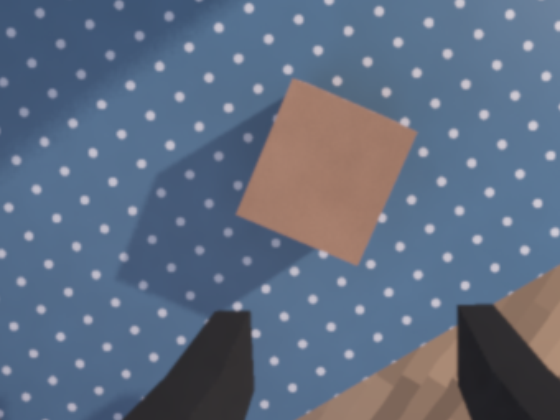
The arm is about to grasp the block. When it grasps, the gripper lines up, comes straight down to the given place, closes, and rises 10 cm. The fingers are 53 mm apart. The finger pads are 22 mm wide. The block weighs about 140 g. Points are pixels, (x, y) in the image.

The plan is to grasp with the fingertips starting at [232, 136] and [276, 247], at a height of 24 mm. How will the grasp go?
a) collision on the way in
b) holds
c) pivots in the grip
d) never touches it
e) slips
e
